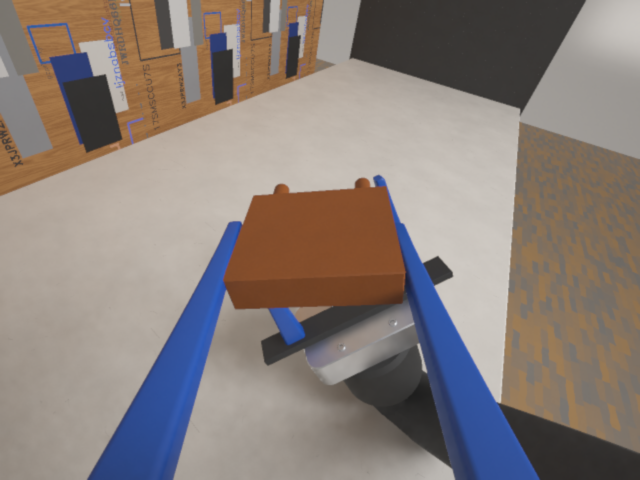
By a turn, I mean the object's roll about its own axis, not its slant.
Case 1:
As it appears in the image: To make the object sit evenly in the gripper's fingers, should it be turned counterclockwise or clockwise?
Clockwise
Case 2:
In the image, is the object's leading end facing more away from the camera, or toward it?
Away
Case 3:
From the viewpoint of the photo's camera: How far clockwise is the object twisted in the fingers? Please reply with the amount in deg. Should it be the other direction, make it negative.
-7
